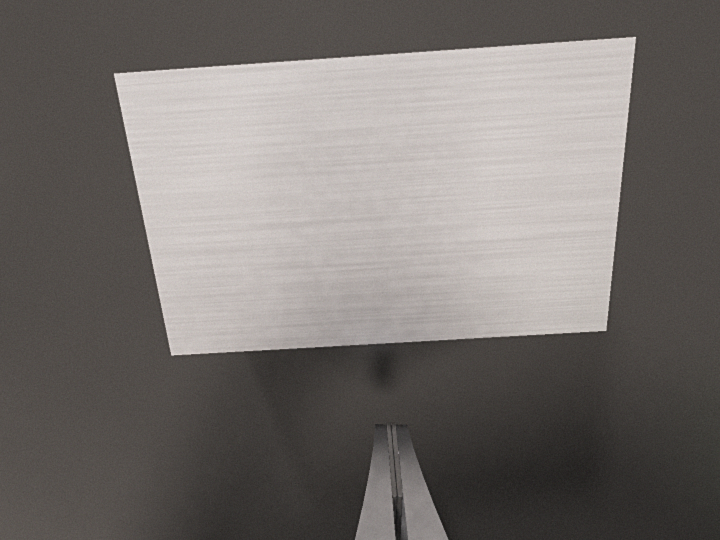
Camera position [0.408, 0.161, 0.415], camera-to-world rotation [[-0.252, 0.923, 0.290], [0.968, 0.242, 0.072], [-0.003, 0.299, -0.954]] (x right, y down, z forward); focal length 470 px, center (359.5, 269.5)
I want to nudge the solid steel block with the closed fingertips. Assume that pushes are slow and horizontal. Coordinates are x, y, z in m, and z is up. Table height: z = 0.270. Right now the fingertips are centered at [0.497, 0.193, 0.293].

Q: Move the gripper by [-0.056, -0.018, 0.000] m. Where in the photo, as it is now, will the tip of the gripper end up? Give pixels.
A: [383, 259]

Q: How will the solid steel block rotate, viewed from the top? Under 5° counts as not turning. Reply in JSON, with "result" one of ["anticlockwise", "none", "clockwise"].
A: {"result": "none"}

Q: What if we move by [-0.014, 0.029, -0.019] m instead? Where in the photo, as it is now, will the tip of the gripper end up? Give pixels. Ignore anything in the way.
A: [479, 392]
